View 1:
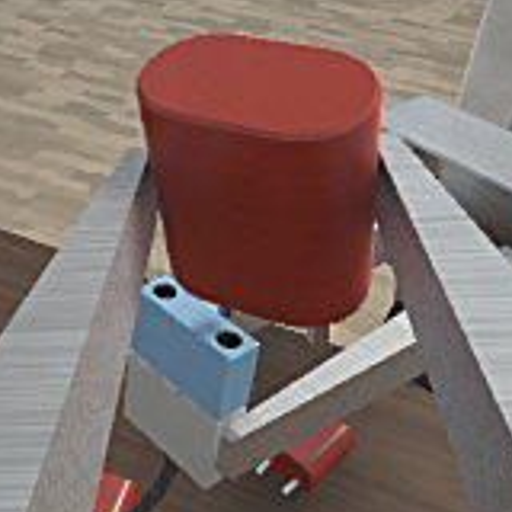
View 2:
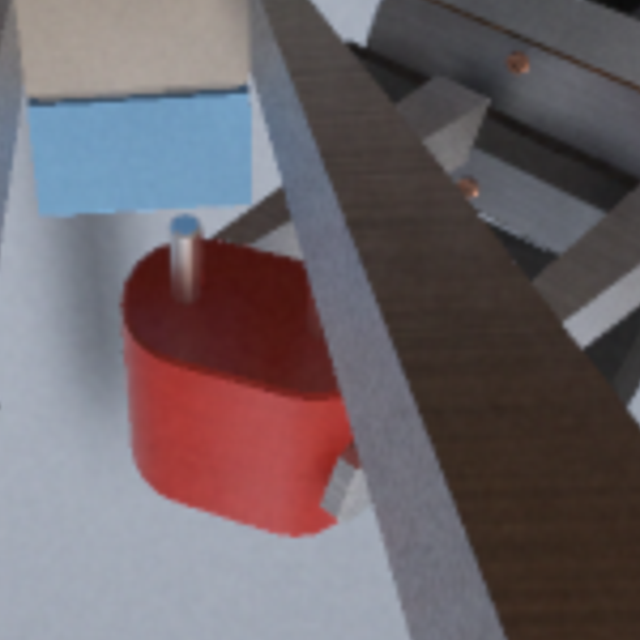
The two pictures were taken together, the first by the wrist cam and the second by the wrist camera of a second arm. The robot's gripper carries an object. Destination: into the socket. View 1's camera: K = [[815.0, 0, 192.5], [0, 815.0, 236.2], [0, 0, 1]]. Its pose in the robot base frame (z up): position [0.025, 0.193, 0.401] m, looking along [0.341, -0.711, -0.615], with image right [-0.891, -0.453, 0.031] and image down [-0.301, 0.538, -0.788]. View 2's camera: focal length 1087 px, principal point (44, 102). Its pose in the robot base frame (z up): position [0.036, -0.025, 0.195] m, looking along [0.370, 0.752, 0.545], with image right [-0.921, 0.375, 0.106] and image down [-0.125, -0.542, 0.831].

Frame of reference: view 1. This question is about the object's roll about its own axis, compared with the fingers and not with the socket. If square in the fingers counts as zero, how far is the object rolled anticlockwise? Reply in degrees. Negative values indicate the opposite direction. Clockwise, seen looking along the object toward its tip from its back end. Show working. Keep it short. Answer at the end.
Across its tip, its midline runs from (219, 308) to (329, 341)
Square in the fingers, that would run from (213, 327) to (332, 321)
So it's rolled about 25° clockwise
So: -25
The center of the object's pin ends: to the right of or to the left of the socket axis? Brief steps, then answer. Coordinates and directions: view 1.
Tip at (272, 324), socket at (195, 314)
Gap along the axis ≈ 3.7 mm
Pushed straight in, it lands at (269, 339)
Its miss has a component of 77.0 px to the right
Scale that way ≈ 5.0 px/mm
Offset = 77.0 / 5.0 = 15.4 mm
So: Right
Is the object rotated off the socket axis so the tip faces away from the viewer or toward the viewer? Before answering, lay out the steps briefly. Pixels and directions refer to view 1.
If it were straight, the object would be seen about 52° from end-on
It's seen about 39° from end-on
Its back end leans 52 - 39 = 13° toward the viewer, so its tip points away from the viewer
So: Away
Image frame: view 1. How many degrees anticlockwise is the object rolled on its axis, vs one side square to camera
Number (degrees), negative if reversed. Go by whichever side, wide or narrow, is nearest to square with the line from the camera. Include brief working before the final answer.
Across its tip, its midline runs from (219, 308) to (329, 341)
Square to the camera, that would run from (213, 328) to (332, 320)
So it's rolled about 26° clockwise
So: -26
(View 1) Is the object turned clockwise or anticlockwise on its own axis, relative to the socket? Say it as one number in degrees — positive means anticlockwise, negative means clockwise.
20
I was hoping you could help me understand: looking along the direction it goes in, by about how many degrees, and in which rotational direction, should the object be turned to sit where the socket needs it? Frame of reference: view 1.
20° clockwise
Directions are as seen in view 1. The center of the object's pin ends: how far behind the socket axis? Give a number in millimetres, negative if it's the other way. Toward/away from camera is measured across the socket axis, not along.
-3.4
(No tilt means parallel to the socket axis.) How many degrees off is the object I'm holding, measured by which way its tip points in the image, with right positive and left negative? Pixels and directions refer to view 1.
11°
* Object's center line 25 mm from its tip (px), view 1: (265, 233)
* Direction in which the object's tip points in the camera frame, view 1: [0.12, 0.71, 0.69]
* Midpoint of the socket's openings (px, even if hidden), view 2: (143, 194)
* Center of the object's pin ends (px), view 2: (256, 240)
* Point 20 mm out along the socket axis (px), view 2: (151, 314)
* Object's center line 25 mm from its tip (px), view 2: (249, 348)
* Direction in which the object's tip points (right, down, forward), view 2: [-0.09, -0.72, -0.69]
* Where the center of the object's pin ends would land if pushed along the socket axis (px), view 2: (256, 216)
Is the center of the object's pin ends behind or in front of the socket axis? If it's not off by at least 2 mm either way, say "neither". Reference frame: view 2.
In front
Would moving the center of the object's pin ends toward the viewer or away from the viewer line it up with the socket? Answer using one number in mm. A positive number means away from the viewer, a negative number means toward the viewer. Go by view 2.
5.9
